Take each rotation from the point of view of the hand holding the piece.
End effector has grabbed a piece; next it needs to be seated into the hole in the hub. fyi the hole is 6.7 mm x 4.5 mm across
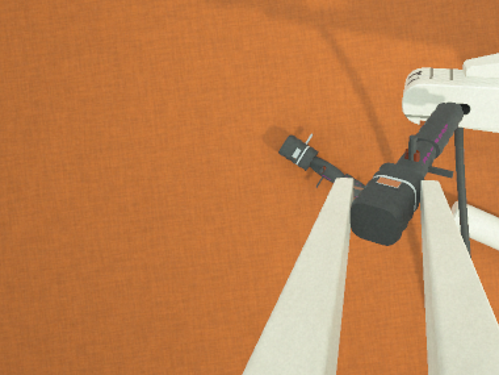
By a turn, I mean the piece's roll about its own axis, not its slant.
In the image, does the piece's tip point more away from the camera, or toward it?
Away
